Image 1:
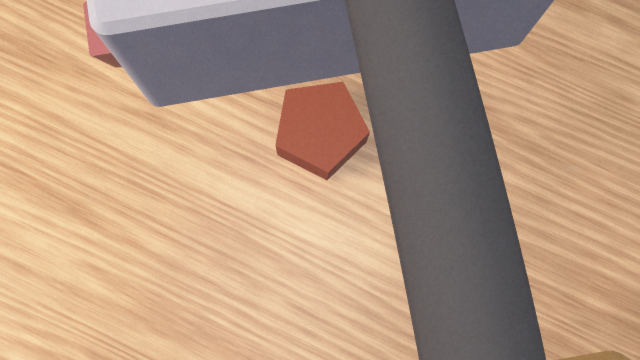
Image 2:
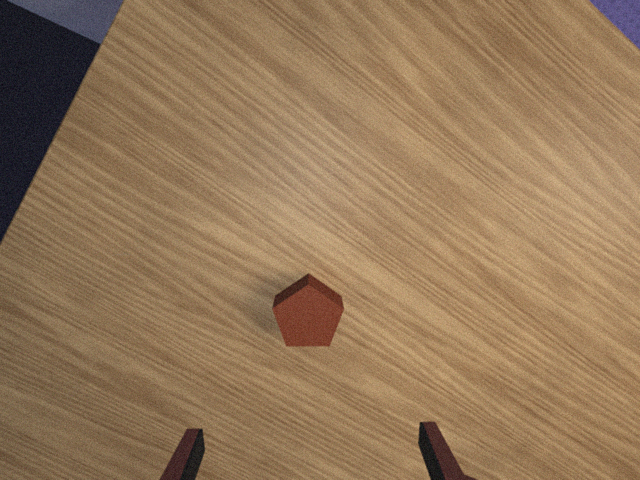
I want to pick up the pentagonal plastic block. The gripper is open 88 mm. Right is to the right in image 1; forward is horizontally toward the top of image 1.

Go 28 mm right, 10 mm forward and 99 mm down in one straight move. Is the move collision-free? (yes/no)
yes
